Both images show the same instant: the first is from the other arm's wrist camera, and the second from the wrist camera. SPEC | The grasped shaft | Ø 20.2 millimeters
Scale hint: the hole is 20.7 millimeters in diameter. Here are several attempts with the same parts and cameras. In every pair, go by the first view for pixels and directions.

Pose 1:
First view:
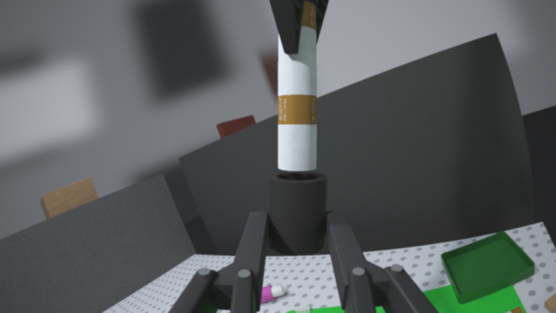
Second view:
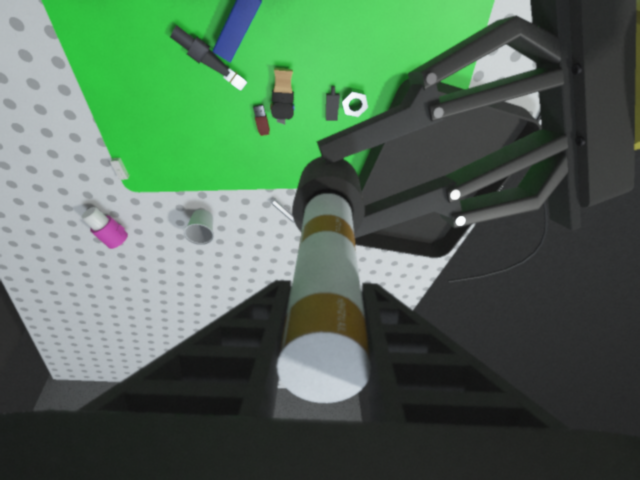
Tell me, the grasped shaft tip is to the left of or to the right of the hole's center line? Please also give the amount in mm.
0.2 mm left
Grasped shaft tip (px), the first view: (297, 167)

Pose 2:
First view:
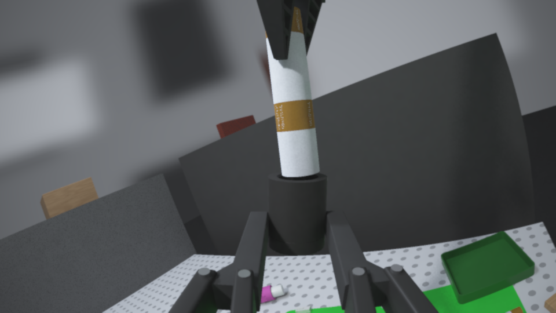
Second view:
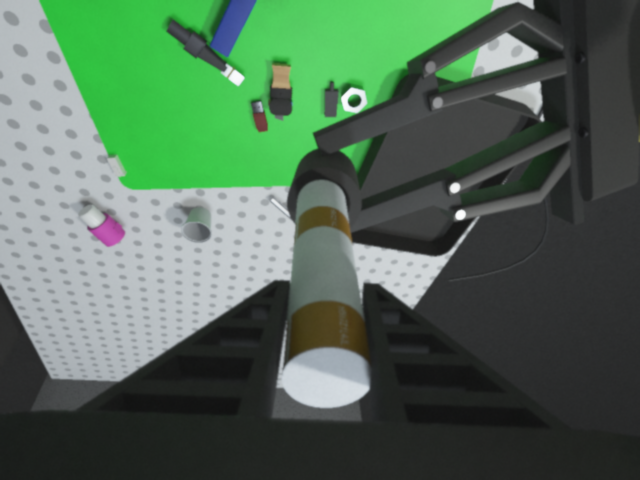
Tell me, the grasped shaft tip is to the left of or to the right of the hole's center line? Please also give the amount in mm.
1.8 mm right
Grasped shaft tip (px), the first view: (300, 172)

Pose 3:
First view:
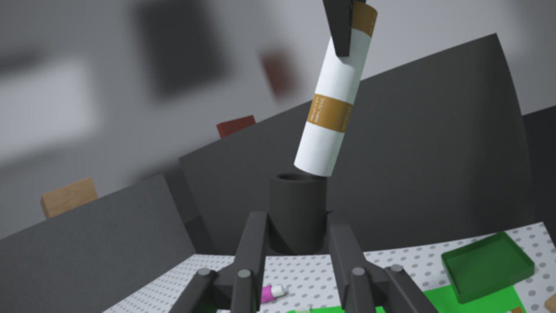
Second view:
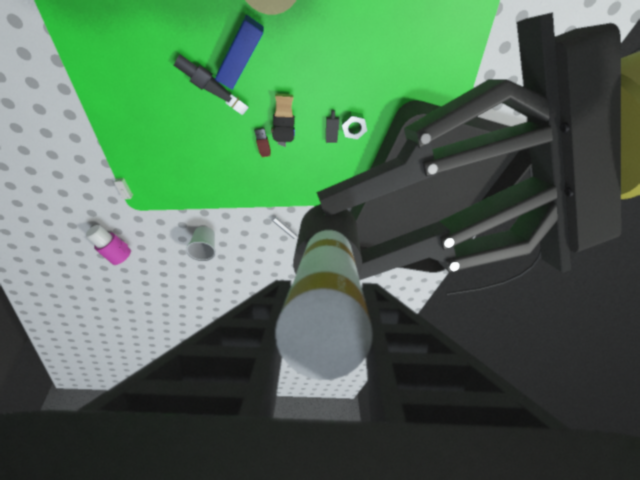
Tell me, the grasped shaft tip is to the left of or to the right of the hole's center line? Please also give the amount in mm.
8.0 mm right
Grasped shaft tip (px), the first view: (312, 169)

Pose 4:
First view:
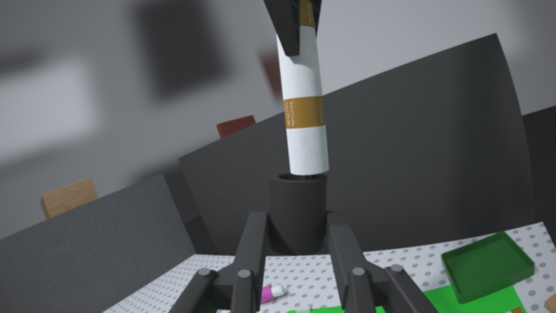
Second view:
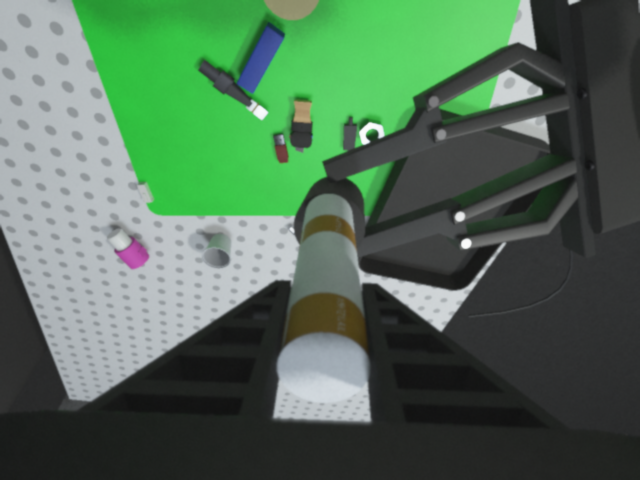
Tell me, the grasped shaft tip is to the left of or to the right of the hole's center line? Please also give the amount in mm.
6.5 mm right
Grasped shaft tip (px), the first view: (309, 170)

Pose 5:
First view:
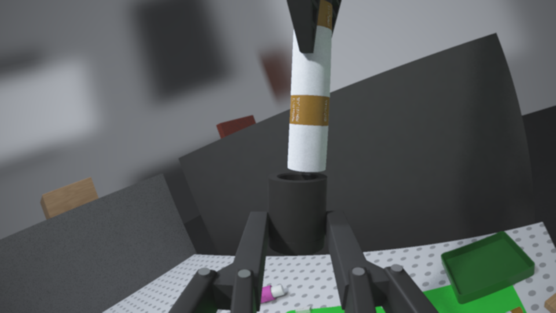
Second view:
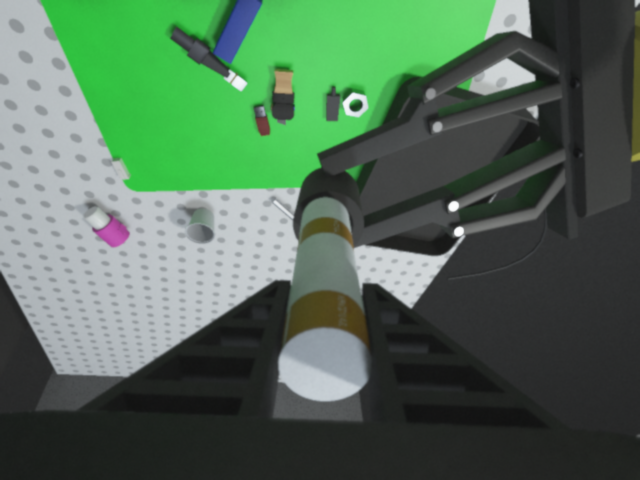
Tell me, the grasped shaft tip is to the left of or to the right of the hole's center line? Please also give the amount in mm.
4.8 mm right
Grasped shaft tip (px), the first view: (306, 167)

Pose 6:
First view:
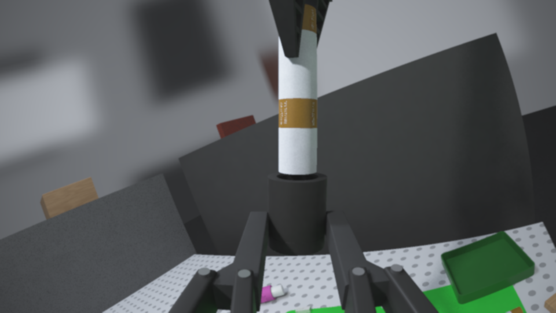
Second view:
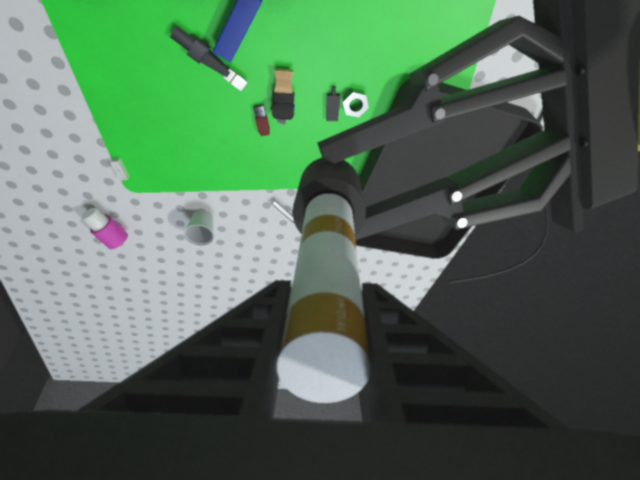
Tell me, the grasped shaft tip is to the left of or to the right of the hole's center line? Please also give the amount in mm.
0.0 mm
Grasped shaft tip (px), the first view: (297, 171)
